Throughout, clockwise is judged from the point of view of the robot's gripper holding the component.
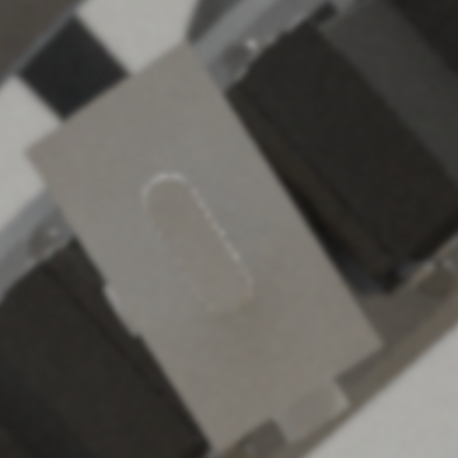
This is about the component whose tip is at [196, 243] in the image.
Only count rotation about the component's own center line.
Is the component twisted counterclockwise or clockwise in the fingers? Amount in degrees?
Counterclockwise, 9 deg
